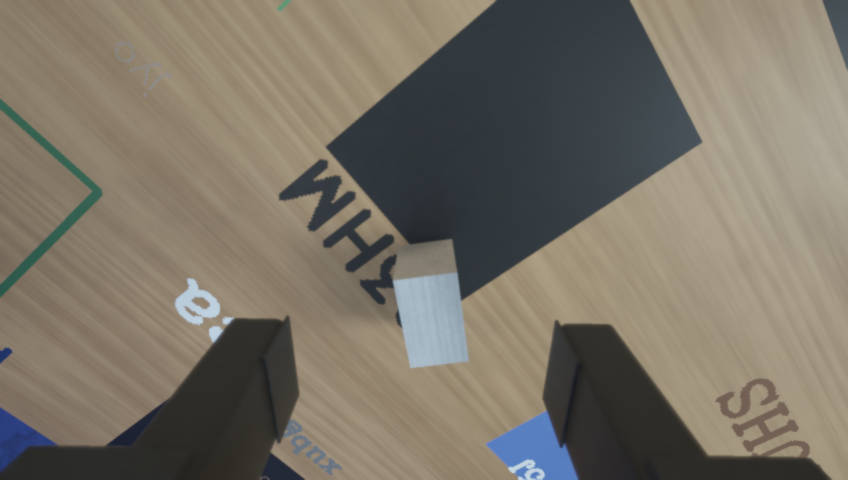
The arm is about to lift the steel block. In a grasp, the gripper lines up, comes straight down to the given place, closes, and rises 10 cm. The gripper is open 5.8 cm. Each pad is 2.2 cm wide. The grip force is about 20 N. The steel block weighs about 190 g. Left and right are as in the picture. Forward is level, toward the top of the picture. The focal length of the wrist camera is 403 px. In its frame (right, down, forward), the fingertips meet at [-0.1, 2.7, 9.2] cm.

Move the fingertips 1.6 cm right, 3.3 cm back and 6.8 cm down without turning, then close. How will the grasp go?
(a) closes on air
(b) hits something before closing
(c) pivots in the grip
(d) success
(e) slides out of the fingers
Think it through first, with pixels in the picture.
Open fingertips: [392, 315] and [532, 317]
Their height above the table: 0.8 cm
Way in: clear.
The fingers overlap it by 2.2 cm from their tips.
Width at the pads: 2.3 cm
Once gripped, the pads press on it head-on.
Weight: about 190 g
Center of mass: [432, 300], 1.2 cm horizontally from the middle of where it's gripped
The pads can hold that.
Answer: d
